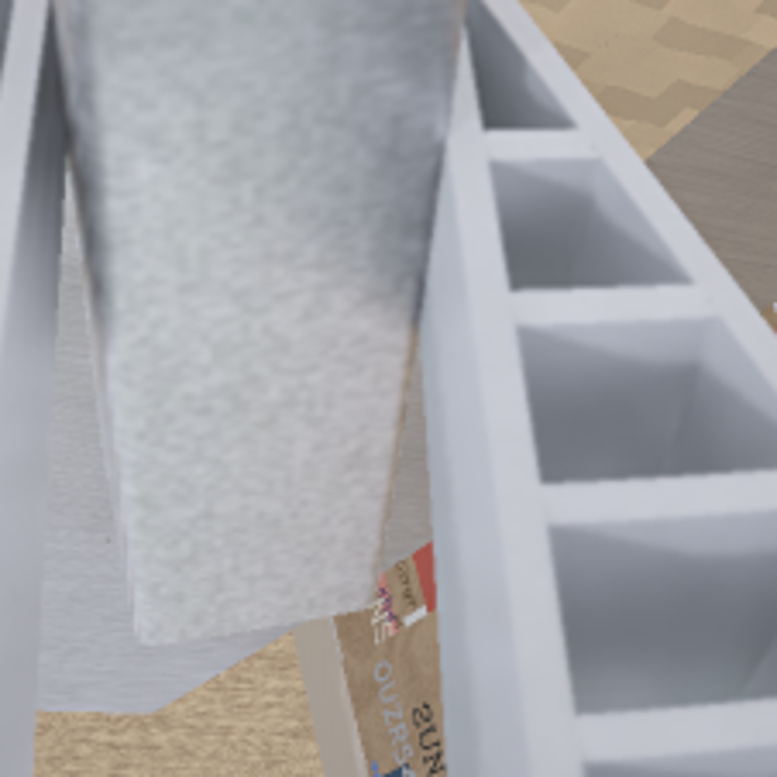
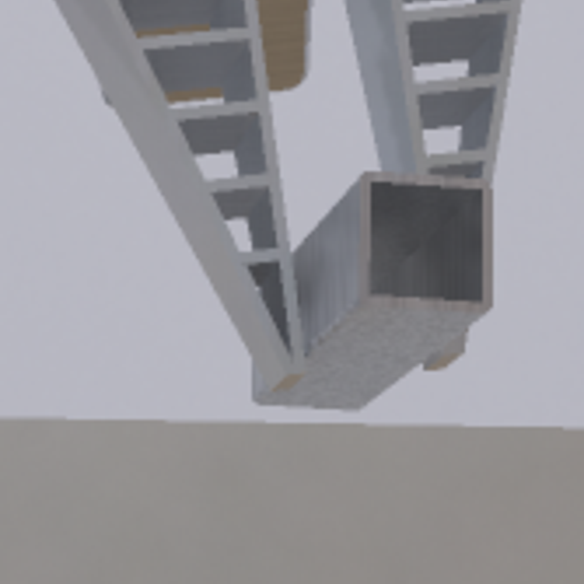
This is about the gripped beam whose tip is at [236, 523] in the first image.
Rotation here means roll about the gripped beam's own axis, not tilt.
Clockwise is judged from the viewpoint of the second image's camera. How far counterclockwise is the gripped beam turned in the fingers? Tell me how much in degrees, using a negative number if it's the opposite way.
-11
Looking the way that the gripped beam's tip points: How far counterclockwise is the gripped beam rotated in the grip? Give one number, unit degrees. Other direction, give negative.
11
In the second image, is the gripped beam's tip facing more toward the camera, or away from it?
toward
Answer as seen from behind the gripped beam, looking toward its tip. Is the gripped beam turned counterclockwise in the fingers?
yes
